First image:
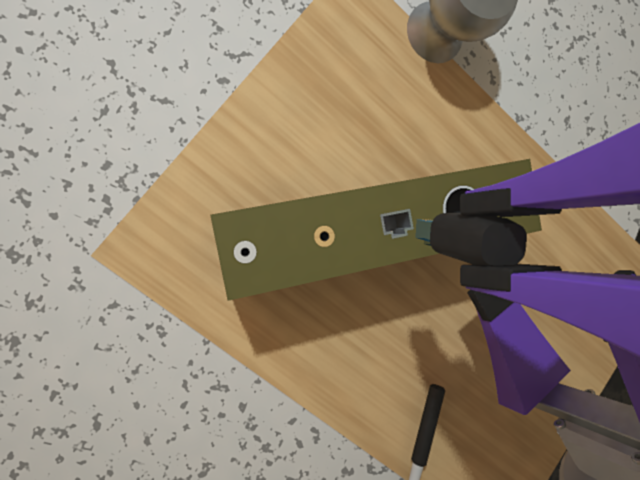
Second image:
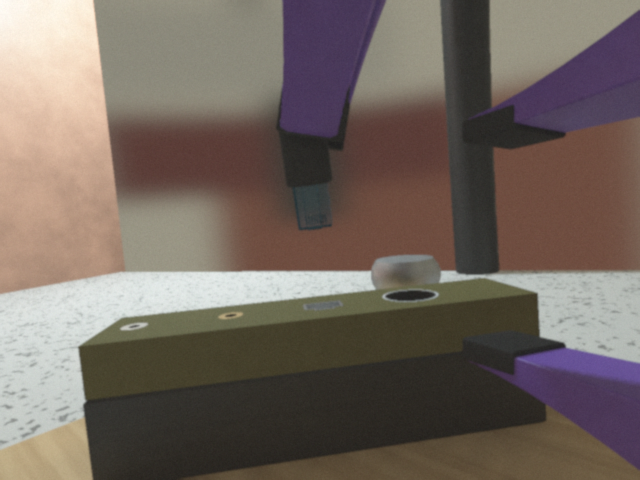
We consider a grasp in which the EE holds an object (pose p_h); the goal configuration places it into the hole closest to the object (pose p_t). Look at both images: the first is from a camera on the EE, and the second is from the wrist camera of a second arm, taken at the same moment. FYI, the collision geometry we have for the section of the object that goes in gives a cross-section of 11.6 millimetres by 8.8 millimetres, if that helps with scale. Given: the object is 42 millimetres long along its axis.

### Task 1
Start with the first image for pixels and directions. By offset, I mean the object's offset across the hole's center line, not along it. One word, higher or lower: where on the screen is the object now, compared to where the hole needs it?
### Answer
lower
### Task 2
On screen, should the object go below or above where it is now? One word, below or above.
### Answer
above
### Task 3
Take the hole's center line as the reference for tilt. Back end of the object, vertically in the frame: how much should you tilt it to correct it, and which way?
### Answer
7°, up
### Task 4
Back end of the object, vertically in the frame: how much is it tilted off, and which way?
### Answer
7°, down
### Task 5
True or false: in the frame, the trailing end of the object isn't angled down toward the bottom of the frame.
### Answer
False
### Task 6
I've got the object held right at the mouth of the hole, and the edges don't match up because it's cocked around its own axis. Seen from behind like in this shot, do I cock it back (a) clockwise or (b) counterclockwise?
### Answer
b
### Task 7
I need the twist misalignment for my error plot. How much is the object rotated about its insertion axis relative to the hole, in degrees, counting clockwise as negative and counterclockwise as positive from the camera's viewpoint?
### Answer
-11°
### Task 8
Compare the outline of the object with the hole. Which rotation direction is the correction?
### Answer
Counterclockwise
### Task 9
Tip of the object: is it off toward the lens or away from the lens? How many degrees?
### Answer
Away from the lens, 3°
